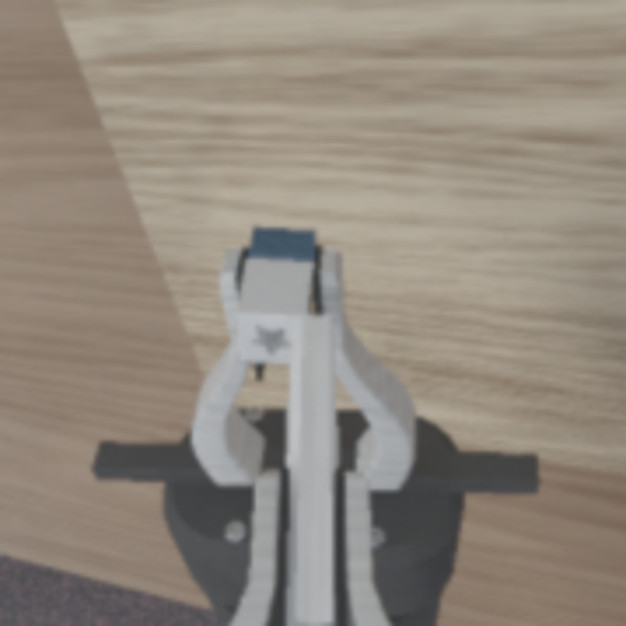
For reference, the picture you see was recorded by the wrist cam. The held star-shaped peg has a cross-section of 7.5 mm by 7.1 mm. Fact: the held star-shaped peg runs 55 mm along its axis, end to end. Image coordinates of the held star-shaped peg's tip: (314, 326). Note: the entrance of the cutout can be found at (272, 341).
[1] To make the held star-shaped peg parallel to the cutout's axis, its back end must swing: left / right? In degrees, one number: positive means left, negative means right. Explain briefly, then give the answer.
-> Tip at (314, 326)
50 mm back along its center line: (311, 596)
If it were straight, that would be at (281, 601)
The difference has a component of 27.9 px right
At about 7.51 px/mm, that's 27.9 / 7.51 = 3.7 mm
Its back end leans asin(3.7 / 50) = 4° that way, so its tip points left
Final answer: 4
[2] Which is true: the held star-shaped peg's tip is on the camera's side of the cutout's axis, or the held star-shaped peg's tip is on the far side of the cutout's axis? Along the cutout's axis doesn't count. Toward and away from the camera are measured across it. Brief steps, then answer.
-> Tip at (314, 326), cutout at (272, 341)
Gap along the axis ≈ 0.5 mm
Pushed straight in, it lands at (314, 324)
Its miss has a component of 22.6 px towards the camera
Scale that way ≈ 3.98 px/mm
Offset = 22.6 / 3.98 = 5.7 mm
Final answer: Camera's side
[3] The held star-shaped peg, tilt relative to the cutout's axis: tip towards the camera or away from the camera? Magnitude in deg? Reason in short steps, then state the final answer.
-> If it were straight, the held star-shaped peg would be seen about 47° from end-on
It's seen about 44° from end-on
Its back end leans 47 - 44 = 3° towards the camera, so its tip points away from the camera
Final answer: Away, 3°
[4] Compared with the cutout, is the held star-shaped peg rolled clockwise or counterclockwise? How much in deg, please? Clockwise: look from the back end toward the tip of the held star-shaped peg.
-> Hard to tell from this view: somewhere between 15° clockwise and 13° counterclockwise. I'd look again from closer, or from another side.
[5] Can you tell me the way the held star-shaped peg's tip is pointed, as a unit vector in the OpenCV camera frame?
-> [0.01, -0.82, 0.57]
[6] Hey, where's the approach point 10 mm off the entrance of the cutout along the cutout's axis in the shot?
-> (265, 385)
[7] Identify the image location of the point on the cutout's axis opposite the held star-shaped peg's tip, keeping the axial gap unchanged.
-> (271, 343)
